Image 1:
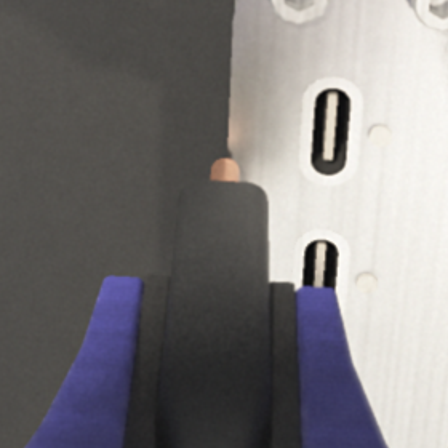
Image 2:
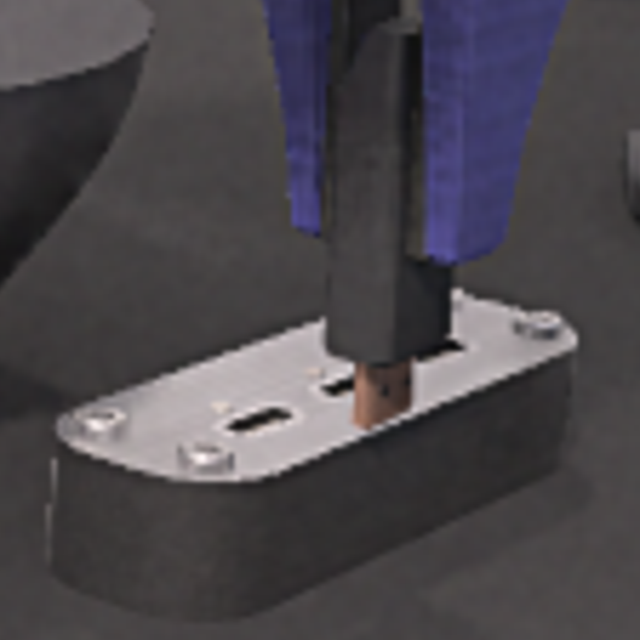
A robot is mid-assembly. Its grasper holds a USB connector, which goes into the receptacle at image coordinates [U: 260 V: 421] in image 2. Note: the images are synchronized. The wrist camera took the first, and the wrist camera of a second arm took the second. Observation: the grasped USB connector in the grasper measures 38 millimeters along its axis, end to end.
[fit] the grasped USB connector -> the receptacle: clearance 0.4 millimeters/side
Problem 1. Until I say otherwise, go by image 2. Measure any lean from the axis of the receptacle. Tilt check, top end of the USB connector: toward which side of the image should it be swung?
Right
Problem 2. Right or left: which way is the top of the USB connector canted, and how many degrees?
Left, 2 degrees
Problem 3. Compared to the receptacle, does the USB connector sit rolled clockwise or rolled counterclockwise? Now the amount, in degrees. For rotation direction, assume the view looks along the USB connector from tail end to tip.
0°
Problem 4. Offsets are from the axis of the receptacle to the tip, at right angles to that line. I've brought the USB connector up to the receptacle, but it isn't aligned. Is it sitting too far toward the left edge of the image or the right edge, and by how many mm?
The right edge, 11 mm
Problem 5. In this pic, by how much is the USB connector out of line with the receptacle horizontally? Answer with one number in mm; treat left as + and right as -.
-11 mm
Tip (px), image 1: (223, 196)
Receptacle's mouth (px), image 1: (330, 132)
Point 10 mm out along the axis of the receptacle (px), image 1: (333, 195)
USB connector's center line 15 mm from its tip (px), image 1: (219, 299)
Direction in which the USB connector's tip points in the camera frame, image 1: [0.05, -0.37, 0.93]
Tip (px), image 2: (382, 418)
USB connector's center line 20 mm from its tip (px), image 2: (395, 214)
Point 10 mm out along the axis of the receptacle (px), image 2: (269, 320)
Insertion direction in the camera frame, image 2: [-0.06, 0.94, 0.34]
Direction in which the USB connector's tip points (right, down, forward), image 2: [-0.02, 0.94, 0.33]
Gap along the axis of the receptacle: 1 mm
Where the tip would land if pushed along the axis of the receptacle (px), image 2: (381, 429)
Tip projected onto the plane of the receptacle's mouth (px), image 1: (224, 189)
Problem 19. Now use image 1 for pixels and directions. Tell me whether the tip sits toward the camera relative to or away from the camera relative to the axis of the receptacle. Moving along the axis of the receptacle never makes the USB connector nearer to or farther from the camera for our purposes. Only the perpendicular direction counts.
Away
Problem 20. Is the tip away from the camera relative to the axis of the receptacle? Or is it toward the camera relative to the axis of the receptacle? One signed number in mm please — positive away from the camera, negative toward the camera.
7
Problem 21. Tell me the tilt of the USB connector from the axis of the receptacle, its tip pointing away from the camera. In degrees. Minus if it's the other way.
1
